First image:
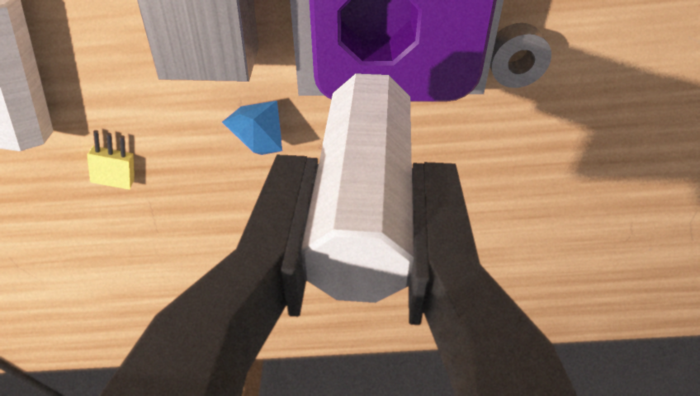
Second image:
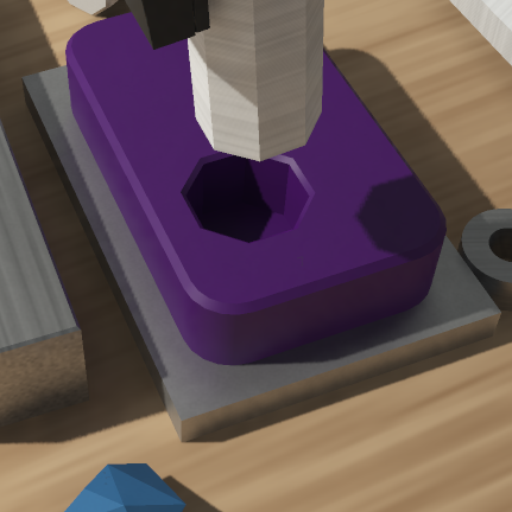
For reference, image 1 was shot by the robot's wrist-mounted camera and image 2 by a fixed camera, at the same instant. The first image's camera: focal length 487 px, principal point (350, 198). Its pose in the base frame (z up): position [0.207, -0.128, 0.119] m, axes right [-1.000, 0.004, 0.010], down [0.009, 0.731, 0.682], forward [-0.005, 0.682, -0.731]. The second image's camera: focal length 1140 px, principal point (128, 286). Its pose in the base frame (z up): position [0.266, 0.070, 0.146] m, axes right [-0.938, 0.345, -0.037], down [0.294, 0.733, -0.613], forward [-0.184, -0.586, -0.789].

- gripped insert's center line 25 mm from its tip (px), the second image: (253, 4)

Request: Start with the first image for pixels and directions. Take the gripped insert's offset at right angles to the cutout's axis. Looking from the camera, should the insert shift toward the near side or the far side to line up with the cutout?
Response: Near side

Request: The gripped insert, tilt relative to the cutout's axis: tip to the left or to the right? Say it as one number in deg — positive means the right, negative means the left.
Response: 5

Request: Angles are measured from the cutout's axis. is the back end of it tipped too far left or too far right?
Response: left
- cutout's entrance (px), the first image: (379, 27)

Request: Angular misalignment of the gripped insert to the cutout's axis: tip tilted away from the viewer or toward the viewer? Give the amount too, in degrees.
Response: away, 1 degree

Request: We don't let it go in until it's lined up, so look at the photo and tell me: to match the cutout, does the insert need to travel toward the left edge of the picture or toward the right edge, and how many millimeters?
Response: Toward the right edge, 4 mm

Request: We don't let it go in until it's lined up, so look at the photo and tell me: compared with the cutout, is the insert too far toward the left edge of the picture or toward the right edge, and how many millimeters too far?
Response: Toward the left edge, 4 mm
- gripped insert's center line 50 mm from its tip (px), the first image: (358, 250)
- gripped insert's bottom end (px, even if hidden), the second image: (258, 118)
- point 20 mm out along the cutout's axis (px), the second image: (252, 118)
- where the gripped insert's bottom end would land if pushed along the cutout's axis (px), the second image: (250, 228)
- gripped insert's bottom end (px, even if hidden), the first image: (371, 107)
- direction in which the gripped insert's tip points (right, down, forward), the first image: [0.08, -0.68, 0.73]
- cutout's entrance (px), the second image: (247, 192)
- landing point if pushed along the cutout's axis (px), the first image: (367, 55)
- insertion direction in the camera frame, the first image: [-0.01, -0.68, 0.73]
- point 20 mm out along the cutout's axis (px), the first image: (383, 59)
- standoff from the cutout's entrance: 29 mm

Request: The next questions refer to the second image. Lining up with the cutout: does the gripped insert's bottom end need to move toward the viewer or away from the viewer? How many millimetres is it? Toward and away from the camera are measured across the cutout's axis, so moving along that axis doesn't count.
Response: away, 9 mm
